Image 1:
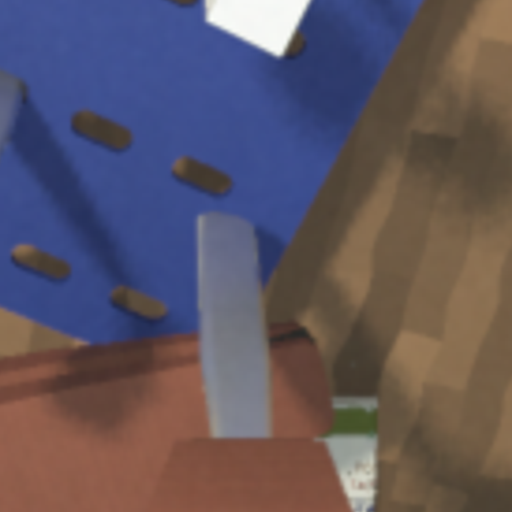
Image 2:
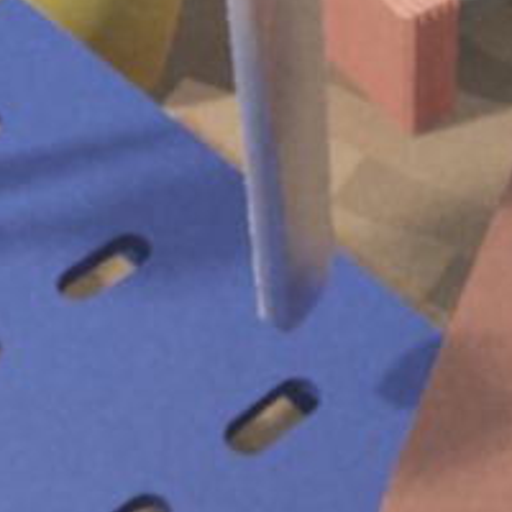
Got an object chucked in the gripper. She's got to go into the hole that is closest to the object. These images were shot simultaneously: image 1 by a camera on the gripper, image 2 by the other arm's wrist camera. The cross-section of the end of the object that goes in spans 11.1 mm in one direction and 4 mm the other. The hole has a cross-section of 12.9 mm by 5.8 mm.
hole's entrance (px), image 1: [202, 177]
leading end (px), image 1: [224, 219]
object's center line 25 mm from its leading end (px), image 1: [228, 272]
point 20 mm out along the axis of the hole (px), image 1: [204, 214]
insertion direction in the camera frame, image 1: [-0.03, -0.53, 0.85]
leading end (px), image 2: [299, 309]
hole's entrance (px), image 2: [273, 415]
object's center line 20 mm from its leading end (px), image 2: [290, 189]
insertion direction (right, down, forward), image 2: [-0.07, 0.67, 0.74]
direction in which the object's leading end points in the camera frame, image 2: [-0.08, 0.67, 0.74]
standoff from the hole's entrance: 16.3 mm
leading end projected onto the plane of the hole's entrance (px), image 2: [305, 395]
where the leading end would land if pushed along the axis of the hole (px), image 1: [221, 189]
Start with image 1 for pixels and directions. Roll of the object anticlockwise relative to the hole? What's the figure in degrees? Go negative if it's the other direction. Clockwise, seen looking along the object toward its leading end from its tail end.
+14
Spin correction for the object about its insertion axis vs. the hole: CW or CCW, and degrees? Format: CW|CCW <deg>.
CW 14
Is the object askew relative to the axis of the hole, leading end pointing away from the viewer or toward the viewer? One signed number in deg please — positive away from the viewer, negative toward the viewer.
0
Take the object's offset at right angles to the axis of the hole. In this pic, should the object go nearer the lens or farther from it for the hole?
Nearer
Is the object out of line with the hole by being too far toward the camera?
No
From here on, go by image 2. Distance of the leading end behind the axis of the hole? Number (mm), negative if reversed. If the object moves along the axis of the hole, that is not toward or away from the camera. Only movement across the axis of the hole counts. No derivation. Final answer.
+2.3
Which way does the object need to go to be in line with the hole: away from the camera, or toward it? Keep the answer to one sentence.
It needs to go toward the camera.
